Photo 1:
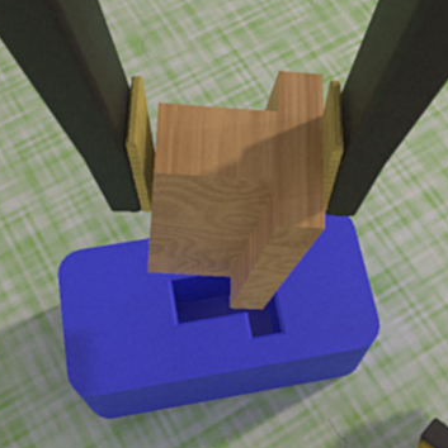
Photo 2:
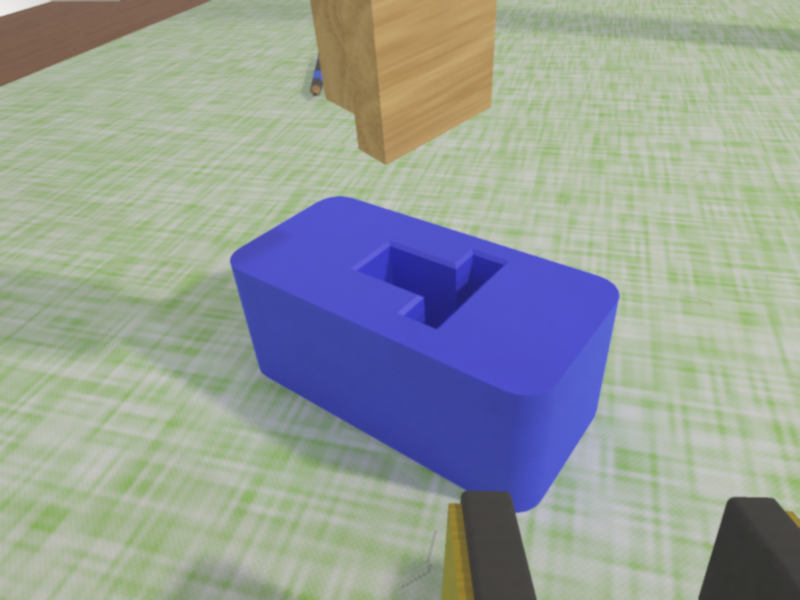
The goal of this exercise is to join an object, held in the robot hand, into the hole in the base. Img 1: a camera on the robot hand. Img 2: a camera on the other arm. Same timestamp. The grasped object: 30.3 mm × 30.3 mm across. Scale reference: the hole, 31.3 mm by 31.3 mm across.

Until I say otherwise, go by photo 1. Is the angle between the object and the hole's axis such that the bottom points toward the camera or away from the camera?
away

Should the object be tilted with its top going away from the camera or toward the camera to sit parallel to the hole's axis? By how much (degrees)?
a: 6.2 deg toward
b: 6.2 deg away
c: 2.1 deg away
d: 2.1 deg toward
b

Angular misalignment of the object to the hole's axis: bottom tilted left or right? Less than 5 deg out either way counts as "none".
left

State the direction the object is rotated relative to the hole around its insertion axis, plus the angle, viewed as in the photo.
clockwise, 11.1°

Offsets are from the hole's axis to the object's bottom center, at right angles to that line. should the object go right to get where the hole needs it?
yes

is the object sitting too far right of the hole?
no

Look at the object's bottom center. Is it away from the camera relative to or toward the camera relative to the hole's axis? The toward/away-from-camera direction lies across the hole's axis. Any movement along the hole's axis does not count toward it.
toward

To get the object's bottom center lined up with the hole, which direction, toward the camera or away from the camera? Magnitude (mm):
away, 1.8 mm
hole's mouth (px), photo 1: (223, 292)
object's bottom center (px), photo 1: (206, 250)
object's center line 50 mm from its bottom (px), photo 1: (226, 187)
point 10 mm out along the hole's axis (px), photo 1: (223, 282)
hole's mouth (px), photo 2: (420, 272)
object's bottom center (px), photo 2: (392, 110)
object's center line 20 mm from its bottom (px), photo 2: (385, 14)
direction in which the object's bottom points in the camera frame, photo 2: [0.05, 0.70, 0.71]
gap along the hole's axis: 42.0 mm
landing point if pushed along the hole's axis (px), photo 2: (403, 269)
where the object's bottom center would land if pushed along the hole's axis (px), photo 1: (209, 298)

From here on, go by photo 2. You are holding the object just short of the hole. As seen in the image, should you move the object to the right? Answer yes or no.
Yes

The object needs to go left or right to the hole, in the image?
Right
